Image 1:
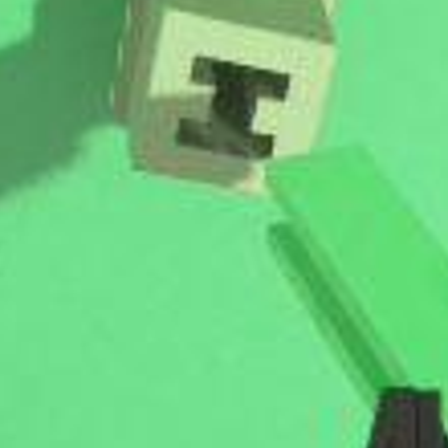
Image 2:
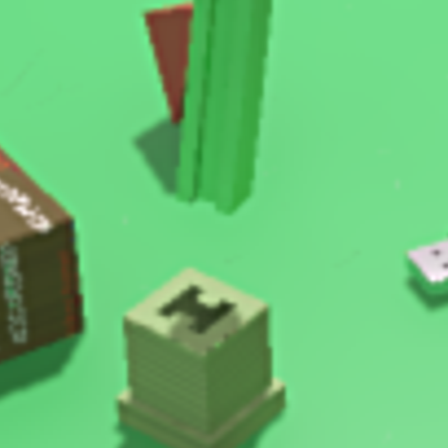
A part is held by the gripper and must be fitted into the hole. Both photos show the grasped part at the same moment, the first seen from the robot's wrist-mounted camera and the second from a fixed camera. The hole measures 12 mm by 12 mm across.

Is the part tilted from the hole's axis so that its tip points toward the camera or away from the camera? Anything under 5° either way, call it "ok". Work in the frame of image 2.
toward
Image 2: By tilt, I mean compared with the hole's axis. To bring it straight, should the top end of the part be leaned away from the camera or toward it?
Lean it 10.2 degrees toward the camera.
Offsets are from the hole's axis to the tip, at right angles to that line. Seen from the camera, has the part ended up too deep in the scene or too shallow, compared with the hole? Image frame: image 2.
Too deep
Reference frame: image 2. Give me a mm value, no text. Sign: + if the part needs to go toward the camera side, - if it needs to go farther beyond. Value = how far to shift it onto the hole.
6.3
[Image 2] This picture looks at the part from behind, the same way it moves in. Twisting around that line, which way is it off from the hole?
Counterclockwise.
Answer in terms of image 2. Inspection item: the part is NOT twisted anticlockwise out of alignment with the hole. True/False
False
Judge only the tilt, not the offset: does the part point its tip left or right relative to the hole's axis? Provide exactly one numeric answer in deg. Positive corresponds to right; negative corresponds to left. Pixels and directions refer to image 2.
-8.3
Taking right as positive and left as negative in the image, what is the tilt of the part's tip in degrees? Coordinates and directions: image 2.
-8.3°
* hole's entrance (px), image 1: (233, 109)
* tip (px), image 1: (314, 196)
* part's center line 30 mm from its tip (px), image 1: (408, 332)
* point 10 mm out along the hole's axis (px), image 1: (238, 143)
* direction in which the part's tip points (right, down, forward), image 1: [-0.40, -0.55, 0.73]
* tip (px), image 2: (214, 197)
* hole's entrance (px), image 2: (196, 309)
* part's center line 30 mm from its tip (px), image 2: (228, 49)
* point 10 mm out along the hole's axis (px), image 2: (193, 267)
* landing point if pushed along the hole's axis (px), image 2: (219, 289)
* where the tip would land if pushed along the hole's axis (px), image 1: (297, 120)
